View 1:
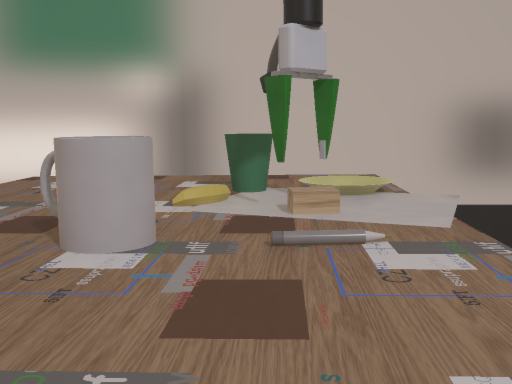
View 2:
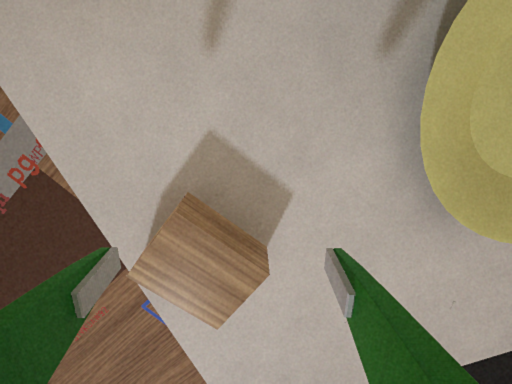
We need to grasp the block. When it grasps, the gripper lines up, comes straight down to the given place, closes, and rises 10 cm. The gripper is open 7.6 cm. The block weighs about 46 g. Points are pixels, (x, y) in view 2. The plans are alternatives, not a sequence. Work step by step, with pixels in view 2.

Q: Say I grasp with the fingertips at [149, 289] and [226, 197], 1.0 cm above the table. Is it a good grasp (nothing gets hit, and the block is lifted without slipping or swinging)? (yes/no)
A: Way in: clear.
The fingers overlap it by 1.8 cm from their tips.
Width at the pads: 4.6 cm
Once gripped, the pads press on it head-on.
Weight: about 46 g
Center of mass: [202, 260], 1.2 cm horizontally from the middle of where it's gripped
The pads can hold that.
Answer: yes

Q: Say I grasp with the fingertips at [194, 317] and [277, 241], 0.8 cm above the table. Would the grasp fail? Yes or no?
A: Way in: clear.
The fingers overlap it by 2.0 cm from their tips.
Width at the pads: 4.6 cm
Once gripped, the pads press on it head-on.
Weight: about 46 g
Center of mass: [202, 260], 2.7 cm horizontally from the middle of where it's gripped
The pads can hold that.
Answer: No

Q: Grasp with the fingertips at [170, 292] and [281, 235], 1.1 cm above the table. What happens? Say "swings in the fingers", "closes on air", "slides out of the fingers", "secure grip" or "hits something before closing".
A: Way in: clear.
The fingers overlap it by 1.8 cm from their tips.
Width at the pads: 5.2 cm
Once gripped, the pads press on it about 20° from head-on.
Weight: about 46 g
Center of mass: [202, 260], 1.1 cm horizontally from the middle of where it's gripped
The pads can hold that.
Answer: secure grip

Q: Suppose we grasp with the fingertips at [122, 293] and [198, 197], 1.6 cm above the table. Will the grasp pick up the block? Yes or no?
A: Way in: clear.
The fingers overlap it by 1.2 cm from their tips.
Width at the pads: 4.6 cm
Once gripped, the pads press on it head-on.
Weight: about 46 g
Center of mass: [202, 260], 2.4 cm horizontally from the middle of where it's gripped
The pads can hold that.
Answer: Yes

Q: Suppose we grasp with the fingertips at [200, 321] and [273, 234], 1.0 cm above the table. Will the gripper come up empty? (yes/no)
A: Way in: clear.
The fingers overlap it by 1.8 cm from their tips.
Width at the pads: 4.6 cm
Once gripped, the pads press on it head-on.
Weight: about 46 g
Center of mass: [202, 260], 2.5 cm horizontally from the middle of where it's gripped
The pads can hold that.
Answer: no
